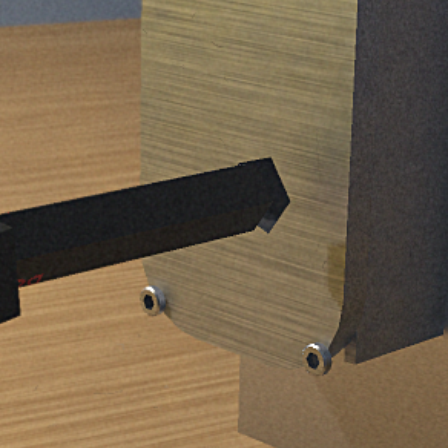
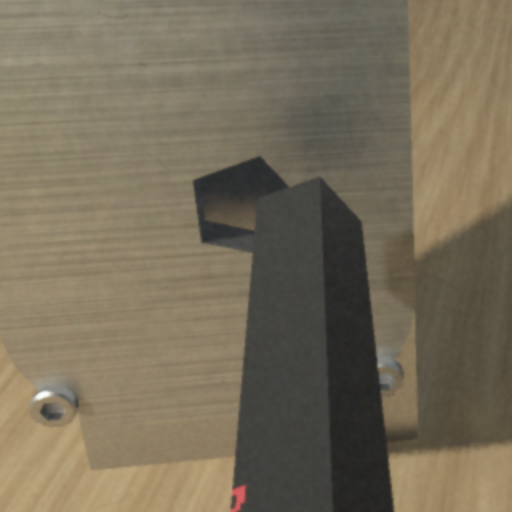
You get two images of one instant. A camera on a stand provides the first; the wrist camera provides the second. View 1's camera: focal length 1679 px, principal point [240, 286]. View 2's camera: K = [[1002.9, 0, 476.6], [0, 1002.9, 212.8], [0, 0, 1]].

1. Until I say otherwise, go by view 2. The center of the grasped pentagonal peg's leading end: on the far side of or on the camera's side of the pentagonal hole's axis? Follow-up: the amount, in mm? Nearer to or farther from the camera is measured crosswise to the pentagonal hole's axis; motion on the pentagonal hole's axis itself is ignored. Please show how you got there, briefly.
View 2: tip at [306, 223], pentagonal hole at [246, 208]
View 1: tip at [248, 194], pentagonal hole at [260, 193]
Let g be the gap along the axis, d the offset away from view 2's camera, and s the offset to the right in view 2
s ≈ 7.9 mm
In view 2 it looks 1.1 mm out along the axis: 0.46 g + 0.89 d - 0.05 s = 1.1
In view 1 it looks 2.3 mm out along the axis: 0.72 g + 0.32 d - 0.62 s = 2.3
Solving: g = 12.0 mm, d = -4.5 mm
Answer: camera's side, 4.5 mm
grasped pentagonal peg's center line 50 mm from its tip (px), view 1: [43, 239]
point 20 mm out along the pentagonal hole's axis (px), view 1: [188, 209]
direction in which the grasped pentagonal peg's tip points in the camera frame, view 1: [0.71, -0.19, 0.68]
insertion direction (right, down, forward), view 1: [0.71, -0.19, 0.68]
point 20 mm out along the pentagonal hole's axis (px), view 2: [238, 282]
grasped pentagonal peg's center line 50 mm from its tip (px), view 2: [308, 495]
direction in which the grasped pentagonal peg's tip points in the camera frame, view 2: [-0.15, -0.46, 0.88]
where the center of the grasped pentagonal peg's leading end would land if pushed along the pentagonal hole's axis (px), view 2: [305, 182]
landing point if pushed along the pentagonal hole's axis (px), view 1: [291, 184]
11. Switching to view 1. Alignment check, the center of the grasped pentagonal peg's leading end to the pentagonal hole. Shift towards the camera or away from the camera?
away
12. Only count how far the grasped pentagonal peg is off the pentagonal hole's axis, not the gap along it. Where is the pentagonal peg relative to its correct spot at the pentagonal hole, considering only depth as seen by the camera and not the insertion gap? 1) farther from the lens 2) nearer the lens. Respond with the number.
2
